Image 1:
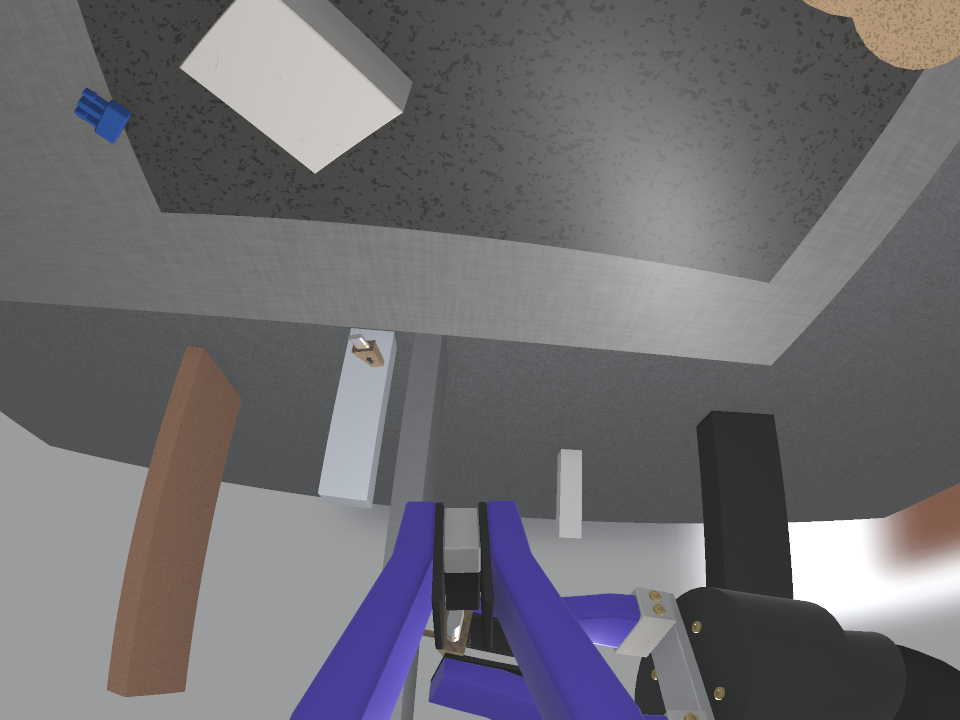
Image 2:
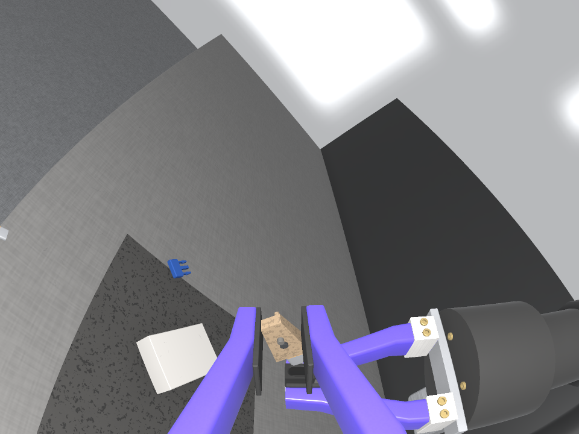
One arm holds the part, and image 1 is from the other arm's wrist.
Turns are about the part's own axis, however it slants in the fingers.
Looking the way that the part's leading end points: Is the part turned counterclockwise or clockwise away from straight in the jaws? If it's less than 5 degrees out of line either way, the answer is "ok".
counterclockwise
